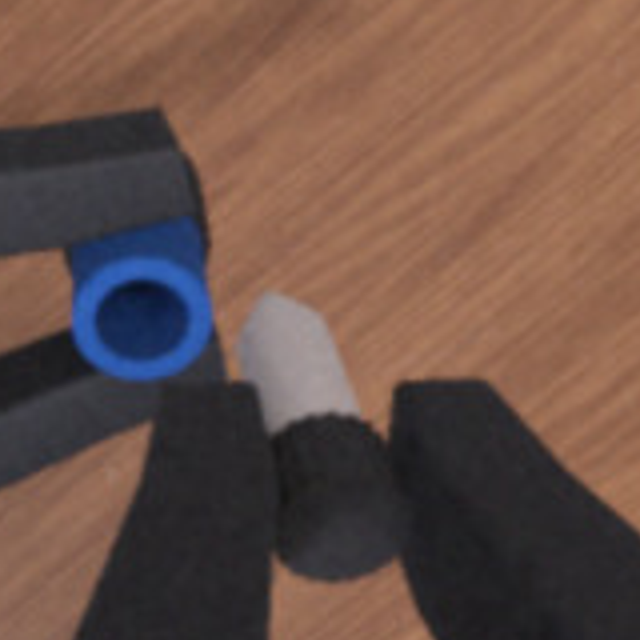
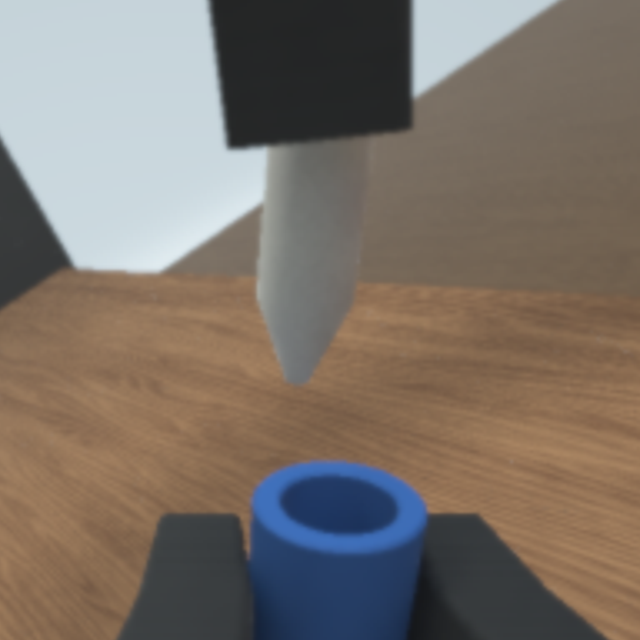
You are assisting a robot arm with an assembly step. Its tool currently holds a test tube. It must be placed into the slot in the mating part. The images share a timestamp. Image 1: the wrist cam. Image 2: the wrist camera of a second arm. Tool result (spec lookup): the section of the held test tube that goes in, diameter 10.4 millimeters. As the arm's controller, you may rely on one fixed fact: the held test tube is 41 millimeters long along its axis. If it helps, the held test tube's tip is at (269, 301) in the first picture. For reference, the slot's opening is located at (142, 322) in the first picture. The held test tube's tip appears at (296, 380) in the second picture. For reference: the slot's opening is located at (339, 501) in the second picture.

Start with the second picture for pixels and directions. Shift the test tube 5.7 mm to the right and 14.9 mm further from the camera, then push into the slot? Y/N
No. That move goes the wrong way. Swing the test tube's back end 2° nearer to the camera, pivoting on its tip. Shift the test tube 5.7 mm to the right and 14.9 mm nearer to the camera. Then slide it straight in.

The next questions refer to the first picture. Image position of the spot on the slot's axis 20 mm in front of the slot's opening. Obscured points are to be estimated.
(149, 414)

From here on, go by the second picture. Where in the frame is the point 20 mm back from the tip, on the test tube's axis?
(315, 194)

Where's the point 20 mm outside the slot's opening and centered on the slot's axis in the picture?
(361, 312)

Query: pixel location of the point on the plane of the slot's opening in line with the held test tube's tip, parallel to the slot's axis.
(292, 431)

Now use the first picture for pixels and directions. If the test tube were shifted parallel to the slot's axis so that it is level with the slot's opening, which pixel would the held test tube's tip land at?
(262, 275)

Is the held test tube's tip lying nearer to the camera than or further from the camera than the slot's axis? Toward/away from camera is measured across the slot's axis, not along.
Nearer
